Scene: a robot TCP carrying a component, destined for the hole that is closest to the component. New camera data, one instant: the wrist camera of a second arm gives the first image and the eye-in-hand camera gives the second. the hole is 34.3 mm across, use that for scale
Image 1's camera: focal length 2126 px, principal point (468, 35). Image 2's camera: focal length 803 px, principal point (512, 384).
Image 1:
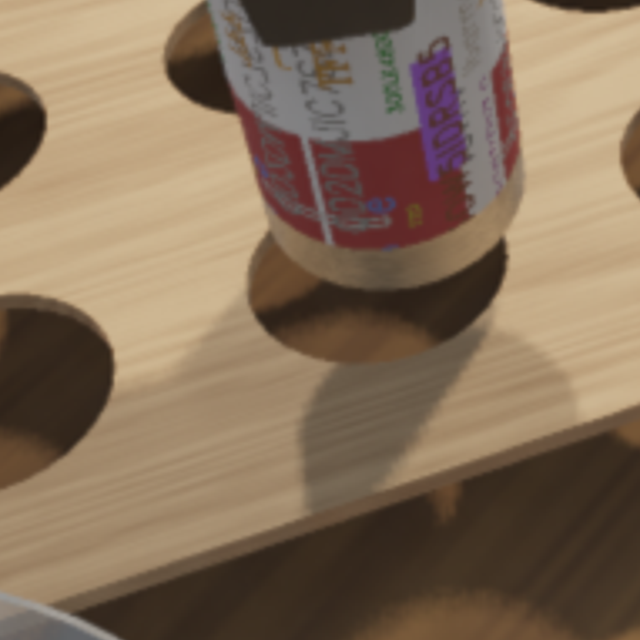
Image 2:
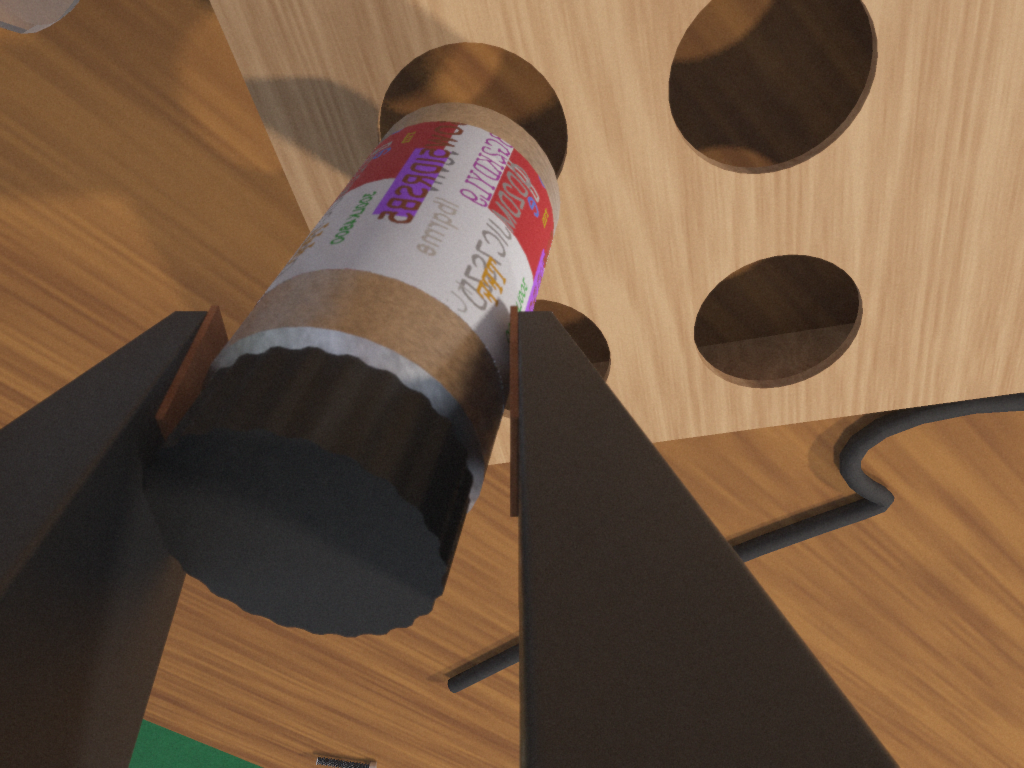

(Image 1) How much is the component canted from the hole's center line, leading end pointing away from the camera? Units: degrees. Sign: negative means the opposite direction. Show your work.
If it were straight, the component would be seen about 48° from end-on
It's seen about 40° from end-on
Its rear end leans 48 - 40 = 8° nearer to the camera, so its leading end points further from the camera
Final answer: 8
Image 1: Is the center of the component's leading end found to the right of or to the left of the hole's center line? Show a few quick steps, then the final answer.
Leading end at (396, 193), hole at (376, 265)
Gap along the axis ≈ 12.0 mm
Pushed straight in, it lands at (409, 262)
Its miss has a component of 32.4 px to the right
Scale that way ≈ 7.76 px/mm
Offset = 32.4 / 7.76 = 4.2 mm
Final answer: right
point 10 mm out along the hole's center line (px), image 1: (365, 209)
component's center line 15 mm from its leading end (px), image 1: (380, 115)
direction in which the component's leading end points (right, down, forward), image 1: [0.10, 0.69, 0.72]
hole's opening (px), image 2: (472, 141)
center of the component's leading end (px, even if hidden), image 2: (466, 193)
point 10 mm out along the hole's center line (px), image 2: (468, 165)
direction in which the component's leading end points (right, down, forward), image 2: [0.18, -0.63, 0.76]
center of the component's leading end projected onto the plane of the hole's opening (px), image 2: (471, 163)
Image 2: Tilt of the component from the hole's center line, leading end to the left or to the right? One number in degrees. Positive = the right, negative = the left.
8
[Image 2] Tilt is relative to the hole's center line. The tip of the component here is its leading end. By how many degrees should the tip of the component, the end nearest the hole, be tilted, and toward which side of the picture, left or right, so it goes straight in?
8° to the left
